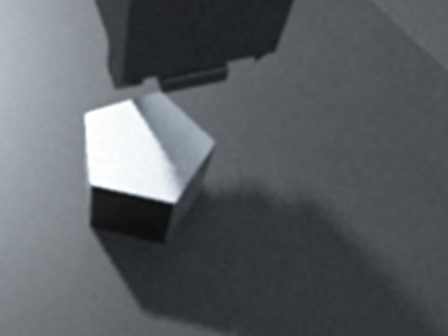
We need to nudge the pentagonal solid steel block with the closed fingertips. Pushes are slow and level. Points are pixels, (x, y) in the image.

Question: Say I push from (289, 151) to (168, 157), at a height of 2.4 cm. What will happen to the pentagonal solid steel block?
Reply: It slides along with almost no turn.
